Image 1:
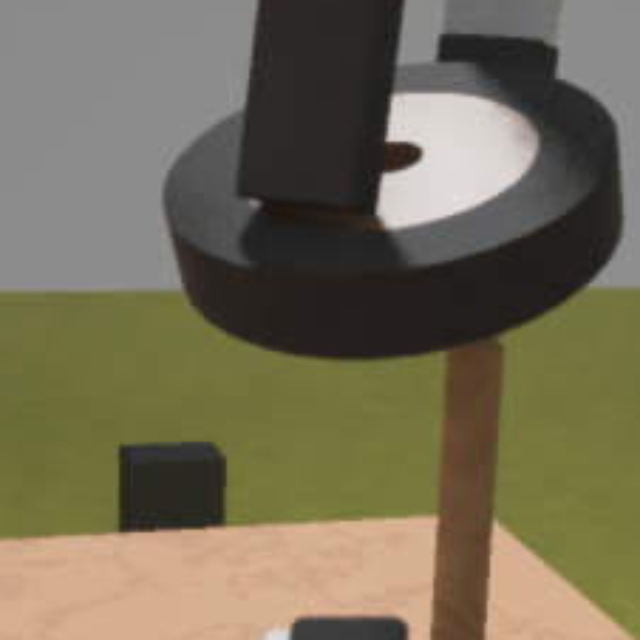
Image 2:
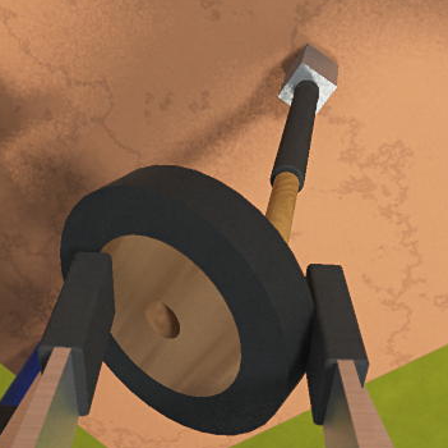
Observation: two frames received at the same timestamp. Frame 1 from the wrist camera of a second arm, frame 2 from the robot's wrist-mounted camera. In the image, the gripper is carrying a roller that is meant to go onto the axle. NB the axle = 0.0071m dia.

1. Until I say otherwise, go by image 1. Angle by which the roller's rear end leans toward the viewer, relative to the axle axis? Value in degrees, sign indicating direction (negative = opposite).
21
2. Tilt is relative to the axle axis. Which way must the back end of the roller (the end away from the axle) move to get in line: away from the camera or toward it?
Away from the camera
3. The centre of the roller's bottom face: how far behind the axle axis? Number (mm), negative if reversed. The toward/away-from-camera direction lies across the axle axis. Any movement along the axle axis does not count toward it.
-8.6
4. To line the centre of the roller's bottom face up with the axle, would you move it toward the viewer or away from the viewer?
Away
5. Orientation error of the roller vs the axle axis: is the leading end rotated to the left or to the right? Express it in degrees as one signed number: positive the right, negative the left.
10
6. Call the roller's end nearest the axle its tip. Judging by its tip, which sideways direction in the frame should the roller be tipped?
Left
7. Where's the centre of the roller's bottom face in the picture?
[401, 241]
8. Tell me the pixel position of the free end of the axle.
[476, 336]
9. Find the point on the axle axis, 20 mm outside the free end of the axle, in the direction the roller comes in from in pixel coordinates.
[486, 173]
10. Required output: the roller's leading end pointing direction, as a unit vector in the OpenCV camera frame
[0.13, 0.80, 0.58]
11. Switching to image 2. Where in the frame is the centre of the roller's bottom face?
[197, 290]
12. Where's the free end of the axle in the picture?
[264, 281]
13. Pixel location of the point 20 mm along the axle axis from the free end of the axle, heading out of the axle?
[250, 344]
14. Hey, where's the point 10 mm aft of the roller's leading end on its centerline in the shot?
[165, 317]
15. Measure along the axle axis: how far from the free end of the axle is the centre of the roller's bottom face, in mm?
12.4 mm
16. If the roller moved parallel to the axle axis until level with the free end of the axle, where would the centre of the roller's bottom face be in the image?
[211, 255]
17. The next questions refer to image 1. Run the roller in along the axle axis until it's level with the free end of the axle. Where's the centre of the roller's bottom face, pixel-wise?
[396, 346]
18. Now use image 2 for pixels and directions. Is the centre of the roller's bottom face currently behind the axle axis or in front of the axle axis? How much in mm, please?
2.6 mm in front
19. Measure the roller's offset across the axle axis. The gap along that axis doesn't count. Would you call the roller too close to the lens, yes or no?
Yes
